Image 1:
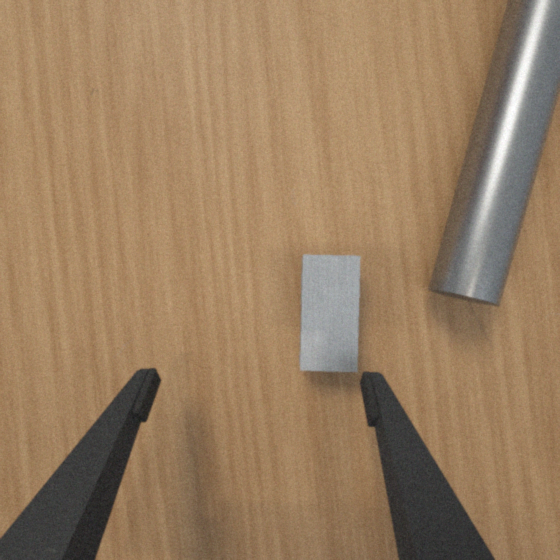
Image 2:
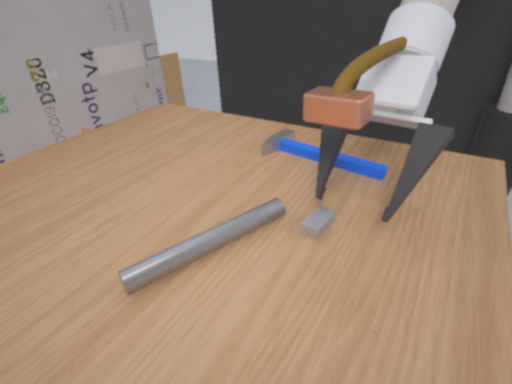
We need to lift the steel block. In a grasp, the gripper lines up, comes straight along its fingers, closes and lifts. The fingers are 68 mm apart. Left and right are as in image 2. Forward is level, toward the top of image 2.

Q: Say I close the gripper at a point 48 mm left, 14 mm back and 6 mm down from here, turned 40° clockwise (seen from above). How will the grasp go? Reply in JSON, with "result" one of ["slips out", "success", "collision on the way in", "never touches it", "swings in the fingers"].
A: {"result": "never touches it"}
